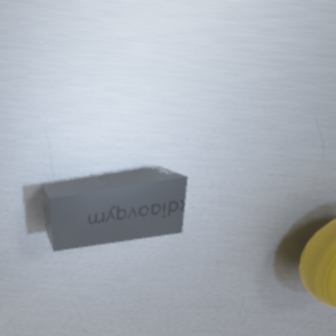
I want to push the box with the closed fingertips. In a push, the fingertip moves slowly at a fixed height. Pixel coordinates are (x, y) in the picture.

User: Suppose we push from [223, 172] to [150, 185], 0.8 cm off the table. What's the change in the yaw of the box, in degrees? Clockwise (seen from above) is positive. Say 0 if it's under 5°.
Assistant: 0
